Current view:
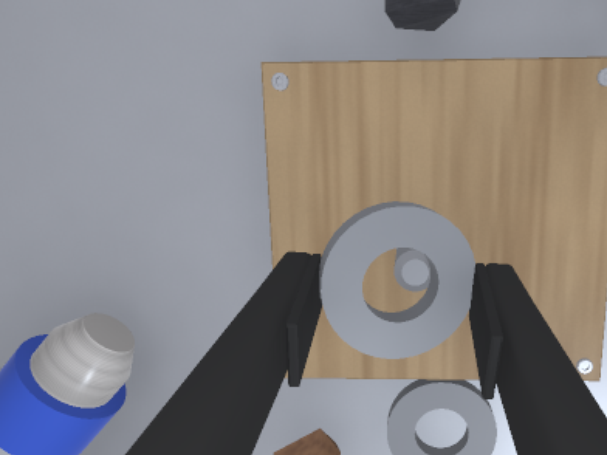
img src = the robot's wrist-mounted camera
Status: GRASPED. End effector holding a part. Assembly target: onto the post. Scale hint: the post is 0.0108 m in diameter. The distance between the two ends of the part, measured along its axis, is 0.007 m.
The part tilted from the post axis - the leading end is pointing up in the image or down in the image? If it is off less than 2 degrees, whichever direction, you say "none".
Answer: up
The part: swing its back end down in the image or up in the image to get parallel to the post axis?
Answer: up
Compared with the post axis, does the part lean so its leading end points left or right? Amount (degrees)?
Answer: 15.1 degrees left
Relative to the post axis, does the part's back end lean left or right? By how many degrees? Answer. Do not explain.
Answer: 15.1 degrees right
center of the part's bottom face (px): (394,277)
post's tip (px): (415,272)
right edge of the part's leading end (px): (466,272)
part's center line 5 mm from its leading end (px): (399,283)
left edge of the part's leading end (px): (317,282)
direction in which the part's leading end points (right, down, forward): [-0.22, -0.29, 0.93]
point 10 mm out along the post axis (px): (415,282)
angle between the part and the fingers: 18.0 degrees
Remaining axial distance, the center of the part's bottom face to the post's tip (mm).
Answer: Unclear when looking along the axis: roughly 0 to 8 mm. A look from the side would settle it.
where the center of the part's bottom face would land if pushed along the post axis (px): (395,272)
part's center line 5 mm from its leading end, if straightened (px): (393,282)
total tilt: 15.8 degrees
